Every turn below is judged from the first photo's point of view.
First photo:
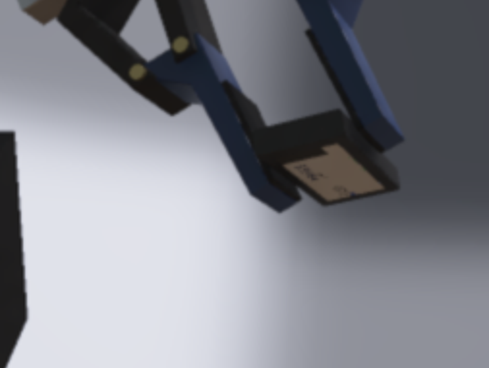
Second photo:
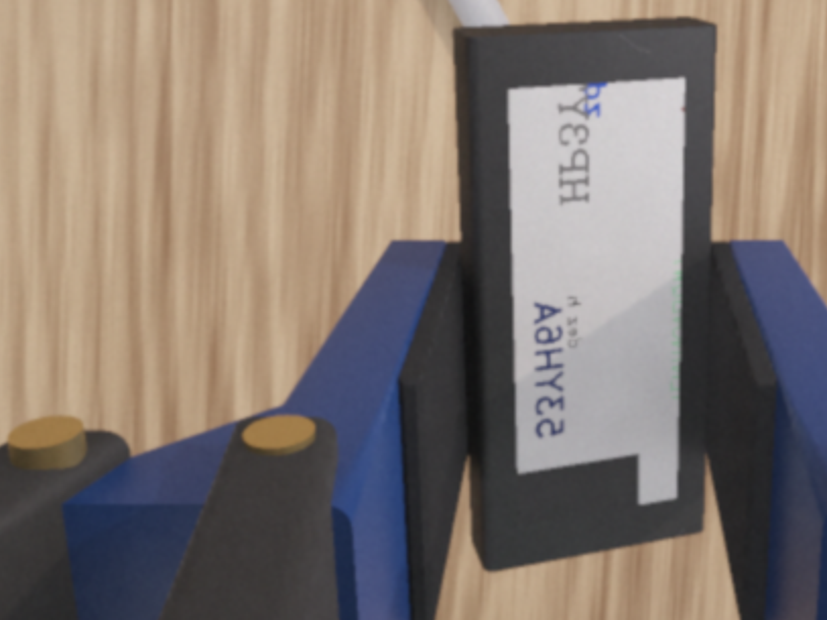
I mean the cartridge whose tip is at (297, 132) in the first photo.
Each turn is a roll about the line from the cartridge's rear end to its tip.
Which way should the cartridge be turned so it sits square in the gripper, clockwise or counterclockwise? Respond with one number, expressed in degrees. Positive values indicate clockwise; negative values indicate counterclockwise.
-18

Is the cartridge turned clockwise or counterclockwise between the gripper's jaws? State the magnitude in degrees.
18° clockwise
